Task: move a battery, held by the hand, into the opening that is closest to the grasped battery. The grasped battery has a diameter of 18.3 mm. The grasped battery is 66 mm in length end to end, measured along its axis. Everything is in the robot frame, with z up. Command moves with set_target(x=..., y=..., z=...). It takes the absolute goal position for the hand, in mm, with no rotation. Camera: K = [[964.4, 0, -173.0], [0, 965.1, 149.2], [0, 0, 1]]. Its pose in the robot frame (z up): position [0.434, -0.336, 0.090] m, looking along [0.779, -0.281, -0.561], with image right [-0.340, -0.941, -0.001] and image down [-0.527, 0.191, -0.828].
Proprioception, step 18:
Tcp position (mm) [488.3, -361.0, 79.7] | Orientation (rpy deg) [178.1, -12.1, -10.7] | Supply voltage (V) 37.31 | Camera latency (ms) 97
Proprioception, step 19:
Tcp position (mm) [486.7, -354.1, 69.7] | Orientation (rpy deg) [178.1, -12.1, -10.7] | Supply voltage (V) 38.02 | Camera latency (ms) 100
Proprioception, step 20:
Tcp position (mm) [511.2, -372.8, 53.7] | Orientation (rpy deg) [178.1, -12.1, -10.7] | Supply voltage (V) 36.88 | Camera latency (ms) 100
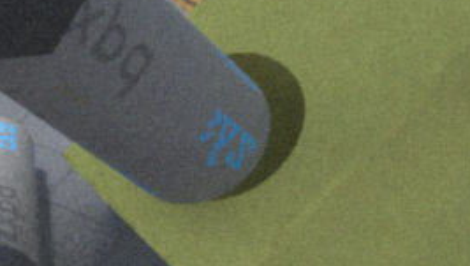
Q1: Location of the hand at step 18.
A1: [488.3, -361.0, 79.7]

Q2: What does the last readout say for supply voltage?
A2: 36.88 V

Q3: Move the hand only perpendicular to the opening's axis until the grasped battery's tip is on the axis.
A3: set_target(x=510.4, y=-374.7, z=55.8)
